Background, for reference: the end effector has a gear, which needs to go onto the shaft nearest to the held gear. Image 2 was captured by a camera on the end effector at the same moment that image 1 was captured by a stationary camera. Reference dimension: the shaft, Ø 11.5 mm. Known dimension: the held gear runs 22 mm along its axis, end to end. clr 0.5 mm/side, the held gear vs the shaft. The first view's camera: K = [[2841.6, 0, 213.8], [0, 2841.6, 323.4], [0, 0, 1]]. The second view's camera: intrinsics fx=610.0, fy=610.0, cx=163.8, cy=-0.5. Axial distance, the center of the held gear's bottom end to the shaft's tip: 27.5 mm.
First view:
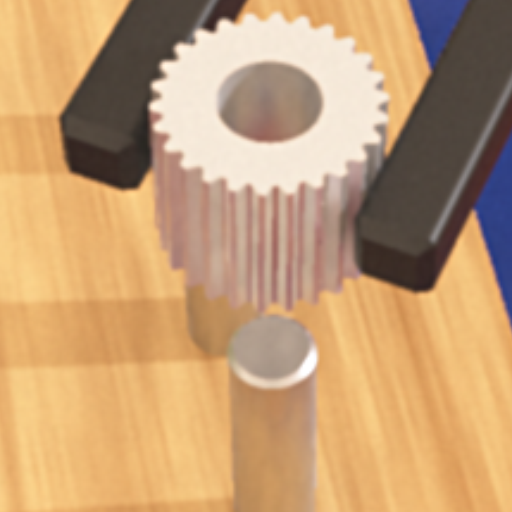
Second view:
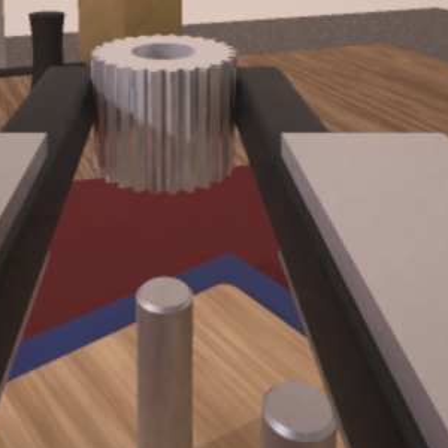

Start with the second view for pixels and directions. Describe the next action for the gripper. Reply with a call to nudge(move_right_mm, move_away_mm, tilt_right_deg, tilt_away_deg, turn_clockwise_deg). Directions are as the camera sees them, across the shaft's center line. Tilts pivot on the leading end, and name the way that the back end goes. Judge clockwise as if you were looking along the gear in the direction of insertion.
nudge(0.0, -0.3, 0, 2, 0)
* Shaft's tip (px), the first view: (272, 347)
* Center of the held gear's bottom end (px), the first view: (268, 221)
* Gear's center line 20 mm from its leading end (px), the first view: (269, 113)
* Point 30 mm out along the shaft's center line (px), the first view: (269, 207)
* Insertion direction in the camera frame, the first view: [0.03, 0.57, 0.82]
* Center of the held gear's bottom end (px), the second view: (164, 160)
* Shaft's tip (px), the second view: (164, 291)
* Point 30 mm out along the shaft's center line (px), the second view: (164, 149)
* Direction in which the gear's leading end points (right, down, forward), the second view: [0.00, 0.99, 0.17]
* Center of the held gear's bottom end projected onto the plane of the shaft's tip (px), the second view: (164, 290)
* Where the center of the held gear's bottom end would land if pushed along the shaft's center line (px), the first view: (271, 349)
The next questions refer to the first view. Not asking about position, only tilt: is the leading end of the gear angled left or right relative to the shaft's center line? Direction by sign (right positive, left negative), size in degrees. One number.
-0.9
